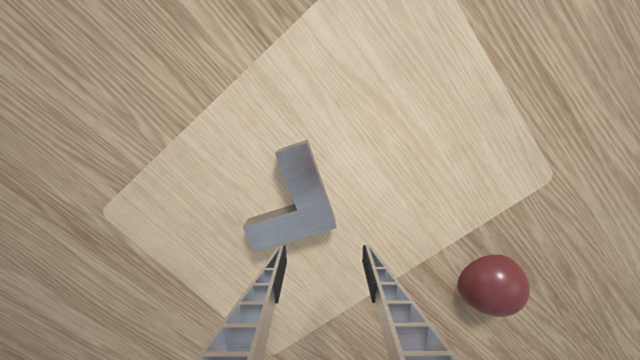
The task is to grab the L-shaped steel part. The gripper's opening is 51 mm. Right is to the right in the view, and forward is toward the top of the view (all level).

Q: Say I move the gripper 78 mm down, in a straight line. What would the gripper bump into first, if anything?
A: The L-shaped steel part

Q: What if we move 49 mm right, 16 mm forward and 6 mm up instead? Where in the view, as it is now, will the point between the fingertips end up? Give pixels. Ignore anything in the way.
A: (402, 238)

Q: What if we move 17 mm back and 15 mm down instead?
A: (324, 261)

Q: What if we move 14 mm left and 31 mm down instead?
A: (306, 230)

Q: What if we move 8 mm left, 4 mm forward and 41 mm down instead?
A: (313, 220)
